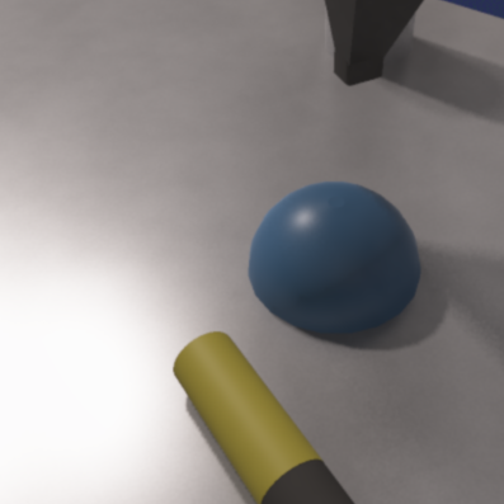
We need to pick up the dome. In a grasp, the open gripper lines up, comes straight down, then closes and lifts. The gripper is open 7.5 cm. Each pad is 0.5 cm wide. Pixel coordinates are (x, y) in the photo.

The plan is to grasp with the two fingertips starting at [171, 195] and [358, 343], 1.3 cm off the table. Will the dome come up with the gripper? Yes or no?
No
